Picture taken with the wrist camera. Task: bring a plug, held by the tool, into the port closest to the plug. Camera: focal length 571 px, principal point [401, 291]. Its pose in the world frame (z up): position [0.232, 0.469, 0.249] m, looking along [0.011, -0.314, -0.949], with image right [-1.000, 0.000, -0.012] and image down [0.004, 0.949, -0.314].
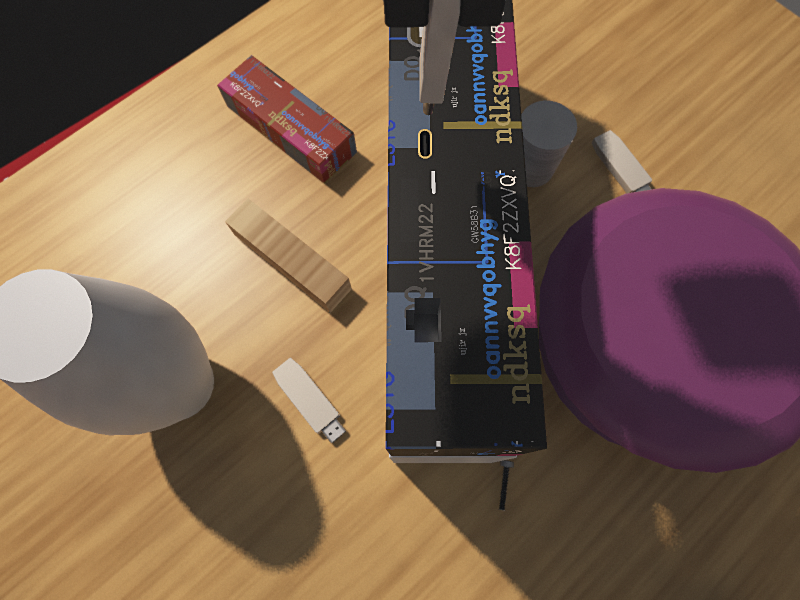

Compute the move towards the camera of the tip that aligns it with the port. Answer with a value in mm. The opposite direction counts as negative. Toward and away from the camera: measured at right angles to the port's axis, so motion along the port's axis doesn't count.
-3.9
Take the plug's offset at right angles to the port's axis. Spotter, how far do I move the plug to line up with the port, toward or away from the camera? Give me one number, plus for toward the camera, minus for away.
-3.9 mm
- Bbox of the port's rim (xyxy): [420, 130, 430, 156]
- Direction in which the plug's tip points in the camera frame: [-0.05, 0.31, 0.95]
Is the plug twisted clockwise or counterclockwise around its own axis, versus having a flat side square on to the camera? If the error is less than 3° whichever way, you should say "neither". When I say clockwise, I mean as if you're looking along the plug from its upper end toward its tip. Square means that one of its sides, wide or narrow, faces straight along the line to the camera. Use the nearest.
Counterclockwise
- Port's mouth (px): [425, 143]
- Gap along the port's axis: 24.6 mm
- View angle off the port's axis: 32.8°
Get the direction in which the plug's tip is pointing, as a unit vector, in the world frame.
[0.06, 0.00, -1.00]
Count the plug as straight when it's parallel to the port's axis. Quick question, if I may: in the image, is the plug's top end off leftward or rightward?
It is off 3.5° rightward.
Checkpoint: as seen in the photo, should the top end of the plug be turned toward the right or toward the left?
left
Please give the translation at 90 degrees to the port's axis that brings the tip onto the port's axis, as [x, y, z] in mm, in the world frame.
[0.0, -3.9, 0.0]
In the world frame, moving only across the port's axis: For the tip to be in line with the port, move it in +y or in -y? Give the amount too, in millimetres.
-y, 3.9 mm
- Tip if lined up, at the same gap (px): [427, 88]
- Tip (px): [427, 101]
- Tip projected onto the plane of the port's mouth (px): [425, 155]
